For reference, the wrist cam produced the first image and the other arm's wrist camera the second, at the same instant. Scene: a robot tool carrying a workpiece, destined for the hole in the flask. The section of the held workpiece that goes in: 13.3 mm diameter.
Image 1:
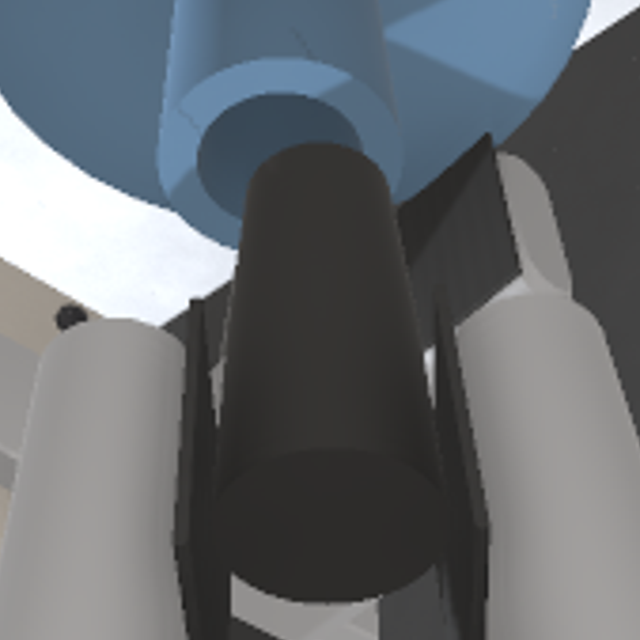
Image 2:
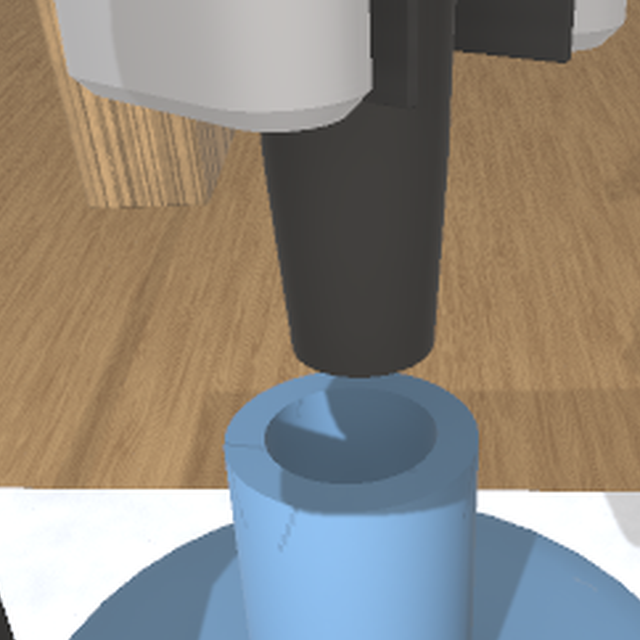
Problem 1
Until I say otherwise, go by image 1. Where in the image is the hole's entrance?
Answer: (280, 162)
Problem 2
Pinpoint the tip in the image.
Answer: (318, 200)
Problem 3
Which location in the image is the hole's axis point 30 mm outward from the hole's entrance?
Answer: (287, 449)
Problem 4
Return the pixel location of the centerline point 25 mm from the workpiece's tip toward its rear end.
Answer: (327, 463)
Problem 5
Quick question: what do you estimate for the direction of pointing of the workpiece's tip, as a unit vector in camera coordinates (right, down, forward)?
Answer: [-0.01, -0.50, 0.86]
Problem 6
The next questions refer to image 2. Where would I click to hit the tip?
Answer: (362, 340)
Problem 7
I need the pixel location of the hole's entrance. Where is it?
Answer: (350, 431)
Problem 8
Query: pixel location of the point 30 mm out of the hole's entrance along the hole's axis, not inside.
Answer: (331, 46)
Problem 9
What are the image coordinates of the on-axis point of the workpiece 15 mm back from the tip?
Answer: (355, 158)
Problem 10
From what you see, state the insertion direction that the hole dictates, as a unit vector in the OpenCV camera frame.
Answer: [0.06, 0.88, 0.48]
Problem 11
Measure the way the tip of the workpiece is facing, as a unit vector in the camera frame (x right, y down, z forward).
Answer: [0.06, 0.86, 0.50]
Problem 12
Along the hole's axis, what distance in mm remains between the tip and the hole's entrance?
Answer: 7 mm
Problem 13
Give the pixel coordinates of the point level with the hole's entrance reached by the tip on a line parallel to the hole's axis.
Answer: (365, 412)
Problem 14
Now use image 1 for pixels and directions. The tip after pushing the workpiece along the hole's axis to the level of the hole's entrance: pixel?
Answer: (315, 148)
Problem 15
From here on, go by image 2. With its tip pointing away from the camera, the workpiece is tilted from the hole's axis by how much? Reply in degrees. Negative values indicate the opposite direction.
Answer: 2
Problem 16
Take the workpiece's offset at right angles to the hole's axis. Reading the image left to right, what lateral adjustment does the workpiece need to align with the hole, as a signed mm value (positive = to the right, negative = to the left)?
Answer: -1 mm
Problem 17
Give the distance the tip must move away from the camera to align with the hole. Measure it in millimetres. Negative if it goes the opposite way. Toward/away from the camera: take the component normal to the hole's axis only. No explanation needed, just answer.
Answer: -3
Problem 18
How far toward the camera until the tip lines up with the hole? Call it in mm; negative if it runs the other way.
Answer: 3
